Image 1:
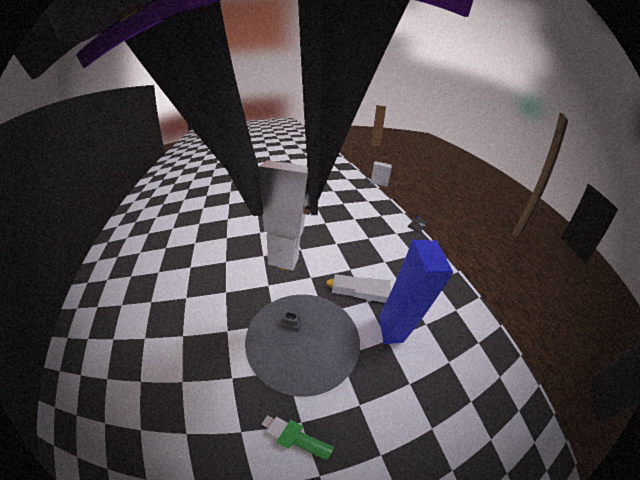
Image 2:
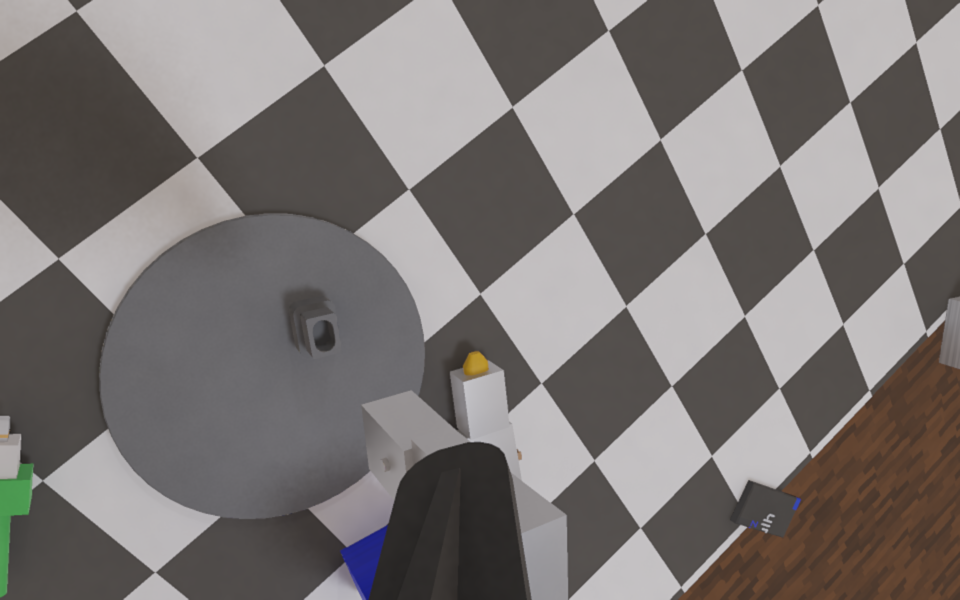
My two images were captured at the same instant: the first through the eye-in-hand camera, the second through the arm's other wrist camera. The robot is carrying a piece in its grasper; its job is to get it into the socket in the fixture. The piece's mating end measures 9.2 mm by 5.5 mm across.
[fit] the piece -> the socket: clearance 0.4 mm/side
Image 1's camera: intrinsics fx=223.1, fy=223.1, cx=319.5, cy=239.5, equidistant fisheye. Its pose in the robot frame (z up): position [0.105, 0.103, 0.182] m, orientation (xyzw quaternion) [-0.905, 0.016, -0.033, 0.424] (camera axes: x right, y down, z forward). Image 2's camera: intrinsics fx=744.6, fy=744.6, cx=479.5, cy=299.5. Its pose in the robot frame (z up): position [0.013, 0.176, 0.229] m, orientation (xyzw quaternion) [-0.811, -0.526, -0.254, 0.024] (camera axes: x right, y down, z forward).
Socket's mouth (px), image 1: [290, 315]
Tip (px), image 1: [283, 269]
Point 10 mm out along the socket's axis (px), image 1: [290, 309]
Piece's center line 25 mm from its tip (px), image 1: [283, 236]
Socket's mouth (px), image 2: [324, 336]
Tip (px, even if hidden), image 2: [378, 417]
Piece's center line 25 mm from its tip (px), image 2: [426, 468]
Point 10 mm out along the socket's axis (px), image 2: [333, 345]
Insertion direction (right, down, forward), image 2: [-0.44, -0.23, 0.87]
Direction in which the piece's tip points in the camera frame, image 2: [-0.49, -0.27, 0.83]
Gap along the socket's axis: 63.2 mm
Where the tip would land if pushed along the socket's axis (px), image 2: [310, 339]
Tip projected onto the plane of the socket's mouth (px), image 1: [289, 320]
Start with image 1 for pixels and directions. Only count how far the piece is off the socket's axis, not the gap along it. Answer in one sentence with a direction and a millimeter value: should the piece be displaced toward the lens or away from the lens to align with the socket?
It should be displaced 3.9 mm away from the lens.
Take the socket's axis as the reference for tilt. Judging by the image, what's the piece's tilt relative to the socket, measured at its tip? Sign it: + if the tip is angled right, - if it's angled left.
-4°
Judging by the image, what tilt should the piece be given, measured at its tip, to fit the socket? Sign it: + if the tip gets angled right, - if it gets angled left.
4°
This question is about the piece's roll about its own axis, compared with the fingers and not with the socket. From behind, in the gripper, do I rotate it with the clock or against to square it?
against
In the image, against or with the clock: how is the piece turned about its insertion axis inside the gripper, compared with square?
with the clock
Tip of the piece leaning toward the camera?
Yes
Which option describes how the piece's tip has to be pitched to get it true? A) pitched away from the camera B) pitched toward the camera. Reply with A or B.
A
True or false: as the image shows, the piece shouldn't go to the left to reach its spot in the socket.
True
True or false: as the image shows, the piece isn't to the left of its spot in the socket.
False
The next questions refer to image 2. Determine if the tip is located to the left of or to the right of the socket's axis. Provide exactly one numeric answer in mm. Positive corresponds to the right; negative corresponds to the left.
-4.2
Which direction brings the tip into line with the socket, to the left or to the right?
Right
